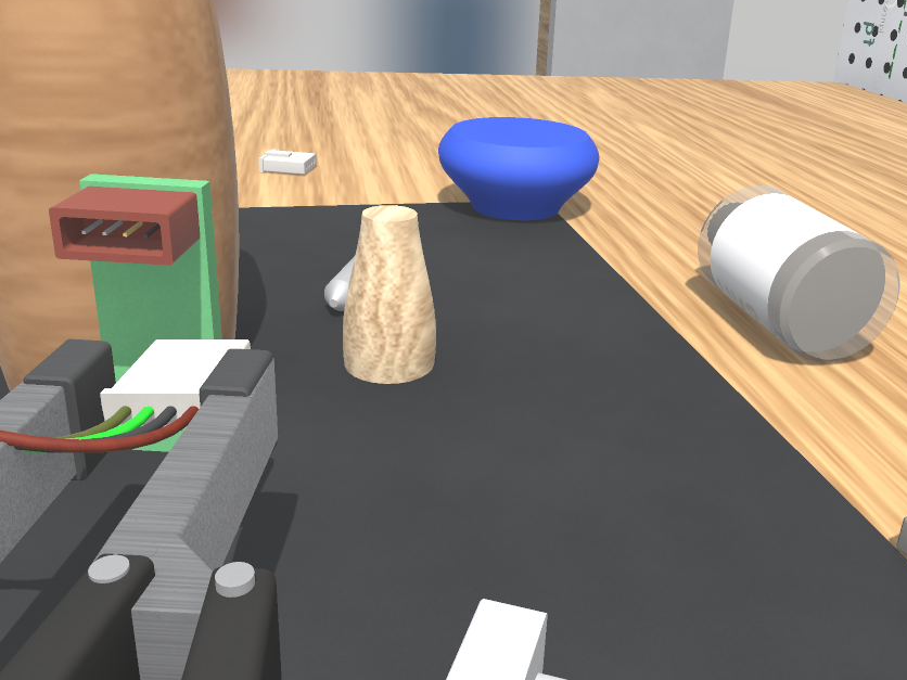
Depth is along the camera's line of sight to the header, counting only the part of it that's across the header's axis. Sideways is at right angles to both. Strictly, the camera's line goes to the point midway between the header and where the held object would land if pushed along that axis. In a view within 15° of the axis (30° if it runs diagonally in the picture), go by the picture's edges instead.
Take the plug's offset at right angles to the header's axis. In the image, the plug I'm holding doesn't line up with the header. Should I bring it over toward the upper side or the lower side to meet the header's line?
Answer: upper
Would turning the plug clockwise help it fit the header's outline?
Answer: Yes.
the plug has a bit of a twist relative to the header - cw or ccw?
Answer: ccw
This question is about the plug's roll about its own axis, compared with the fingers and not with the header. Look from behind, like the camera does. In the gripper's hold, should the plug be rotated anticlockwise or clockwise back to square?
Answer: It should be rotated clockwise by 4 degrees.
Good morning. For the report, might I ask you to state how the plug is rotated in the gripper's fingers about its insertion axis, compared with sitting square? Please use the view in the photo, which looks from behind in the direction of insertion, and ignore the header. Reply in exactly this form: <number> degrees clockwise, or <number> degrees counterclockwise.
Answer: 4 degrees counterclockwise
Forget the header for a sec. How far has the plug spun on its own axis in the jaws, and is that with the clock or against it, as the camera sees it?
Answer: 4 degrees against the clock
